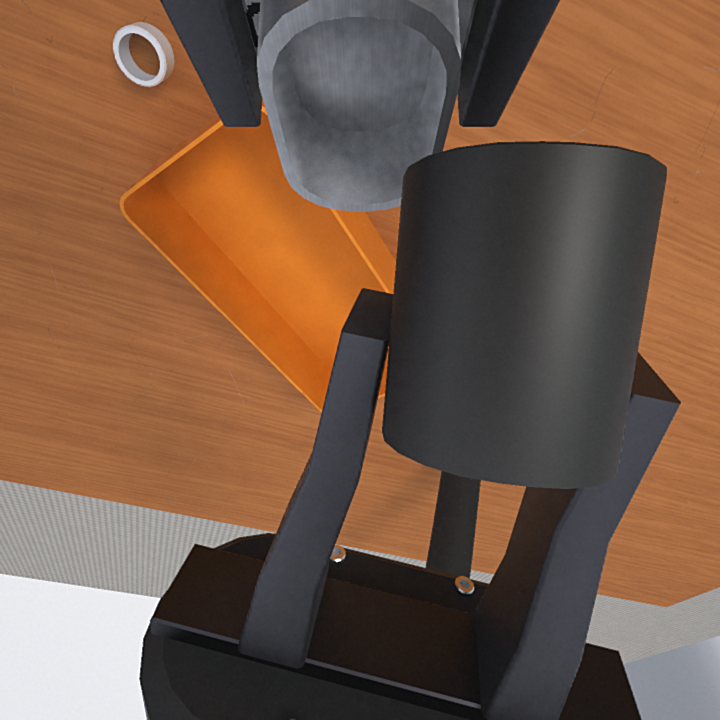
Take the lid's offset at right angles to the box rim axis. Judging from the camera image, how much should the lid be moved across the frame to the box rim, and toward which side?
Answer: 19.4 mm toward the left
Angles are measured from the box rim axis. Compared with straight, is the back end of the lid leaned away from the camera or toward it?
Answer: Away from the camera
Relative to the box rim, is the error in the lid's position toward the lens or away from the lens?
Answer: Away from the lens
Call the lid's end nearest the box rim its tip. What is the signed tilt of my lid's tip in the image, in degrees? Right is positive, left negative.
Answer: 8°
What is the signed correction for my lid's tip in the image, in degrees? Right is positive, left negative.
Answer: -8°
